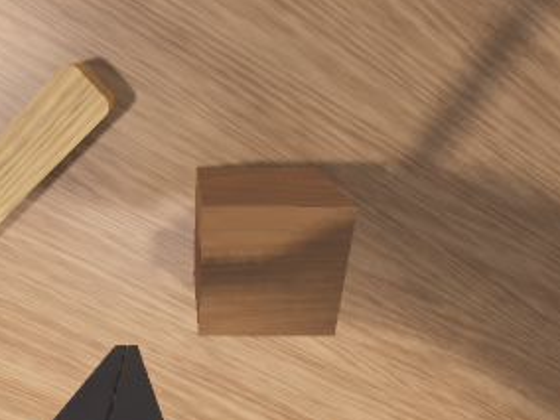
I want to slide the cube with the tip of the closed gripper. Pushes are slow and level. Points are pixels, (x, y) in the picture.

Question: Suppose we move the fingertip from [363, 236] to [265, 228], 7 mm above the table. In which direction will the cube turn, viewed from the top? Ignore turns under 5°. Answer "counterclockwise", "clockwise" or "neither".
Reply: neither
